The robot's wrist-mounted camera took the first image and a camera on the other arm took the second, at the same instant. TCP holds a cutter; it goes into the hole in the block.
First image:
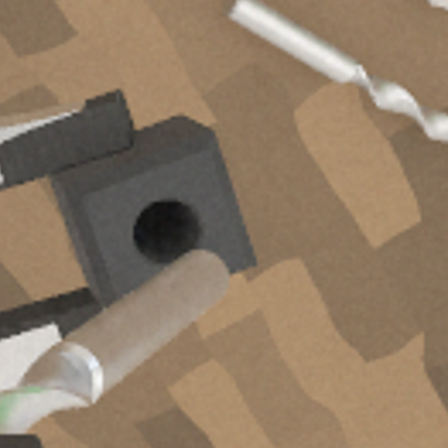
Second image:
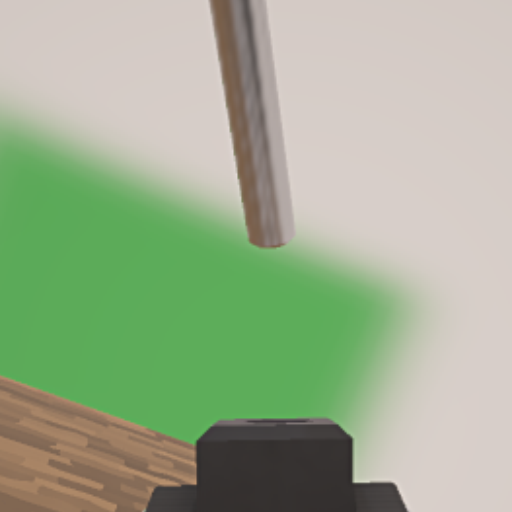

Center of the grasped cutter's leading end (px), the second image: (272, 240)
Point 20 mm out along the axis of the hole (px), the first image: (198, 261)
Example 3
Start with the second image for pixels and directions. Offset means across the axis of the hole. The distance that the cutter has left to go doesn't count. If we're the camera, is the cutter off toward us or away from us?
toward us
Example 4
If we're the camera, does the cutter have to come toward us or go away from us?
away from us
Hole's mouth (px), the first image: (167, 232)
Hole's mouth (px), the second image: (278, 421)
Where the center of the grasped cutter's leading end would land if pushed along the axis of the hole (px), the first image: (157, 232)
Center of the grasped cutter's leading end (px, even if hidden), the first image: (203, 275)
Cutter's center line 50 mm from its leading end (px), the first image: (27, 408)
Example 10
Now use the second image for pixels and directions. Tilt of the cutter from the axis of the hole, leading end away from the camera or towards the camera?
Away
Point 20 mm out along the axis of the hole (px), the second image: (276, 295)
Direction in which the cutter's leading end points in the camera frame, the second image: [0.14, 0.82, 0.56]
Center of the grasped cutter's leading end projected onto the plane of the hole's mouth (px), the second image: (275, 421)
